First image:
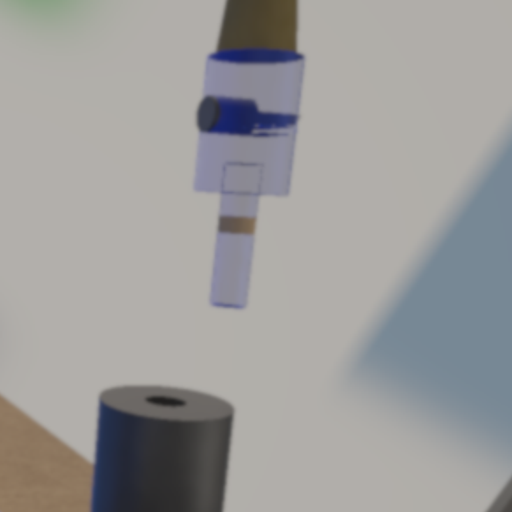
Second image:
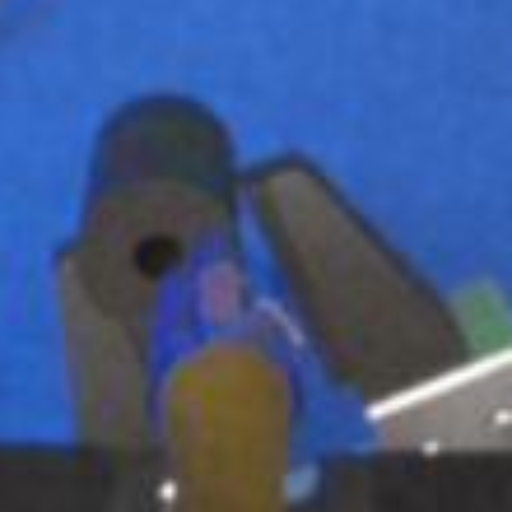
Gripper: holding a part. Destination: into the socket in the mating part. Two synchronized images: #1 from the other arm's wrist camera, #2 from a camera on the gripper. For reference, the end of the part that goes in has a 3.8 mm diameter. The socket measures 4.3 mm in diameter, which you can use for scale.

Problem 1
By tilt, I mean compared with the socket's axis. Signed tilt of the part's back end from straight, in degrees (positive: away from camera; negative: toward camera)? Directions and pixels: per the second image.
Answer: -2°

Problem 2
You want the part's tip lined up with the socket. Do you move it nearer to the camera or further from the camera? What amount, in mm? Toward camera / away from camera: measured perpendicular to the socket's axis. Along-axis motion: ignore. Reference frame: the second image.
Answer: Further, 5.3 mm

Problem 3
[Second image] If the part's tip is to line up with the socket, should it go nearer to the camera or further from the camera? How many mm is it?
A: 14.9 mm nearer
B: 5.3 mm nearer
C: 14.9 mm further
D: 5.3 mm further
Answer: D

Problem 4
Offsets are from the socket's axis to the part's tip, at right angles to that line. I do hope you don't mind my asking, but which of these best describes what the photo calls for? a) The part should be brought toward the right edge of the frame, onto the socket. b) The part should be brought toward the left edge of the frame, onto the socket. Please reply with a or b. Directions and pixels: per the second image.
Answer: b

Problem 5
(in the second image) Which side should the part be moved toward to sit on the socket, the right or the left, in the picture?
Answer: left

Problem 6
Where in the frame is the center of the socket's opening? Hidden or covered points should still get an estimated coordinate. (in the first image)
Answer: (165, 401)

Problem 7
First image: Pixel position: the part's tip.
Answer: (227, 306)

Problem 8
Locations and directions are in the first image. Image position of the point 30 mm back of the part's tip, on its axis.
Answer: (260, 11)

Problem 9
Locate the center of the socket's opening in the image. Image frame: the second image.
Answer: (158, 257)

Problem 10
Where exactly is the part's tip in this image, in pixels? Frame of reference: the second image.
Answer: (218, 247)

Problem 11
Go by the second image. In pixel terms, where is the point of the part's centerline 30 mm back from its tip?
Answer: (226, 434)

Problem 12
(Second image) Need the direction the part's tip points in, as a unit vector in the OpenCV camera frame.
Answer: [0.03, -0.17, 0.98]

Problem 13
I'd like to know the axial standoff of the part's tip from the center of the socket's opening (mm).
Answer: 10.0 mm

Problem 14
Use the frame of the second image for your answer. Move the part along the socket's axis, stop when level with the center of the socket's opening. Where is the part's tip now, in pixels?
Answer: (216, 199)

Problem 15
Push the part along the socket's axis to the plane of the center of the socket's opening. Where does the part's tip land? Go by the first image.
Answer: (218, 396)

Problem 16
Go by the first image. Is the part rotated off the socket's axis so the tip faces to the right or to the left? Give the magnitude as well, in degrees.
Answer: 0 degrees

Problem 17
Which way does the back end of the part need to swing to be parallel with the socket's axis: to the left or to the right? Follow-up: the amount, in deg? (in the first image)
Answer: 0 degrees
